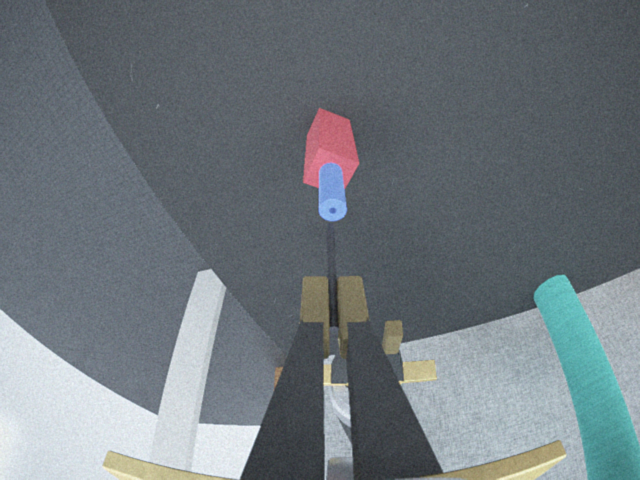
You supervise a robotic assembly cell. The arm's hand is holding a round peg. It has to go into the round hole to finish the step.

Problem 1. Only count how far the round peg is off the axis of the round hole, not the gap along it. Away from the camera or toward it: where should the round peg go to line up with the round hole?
Toward it

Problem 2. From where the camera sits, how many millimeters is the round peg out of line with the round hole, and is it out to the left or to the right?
1.7 mm, to the left

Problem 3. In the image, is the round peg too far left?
Yes
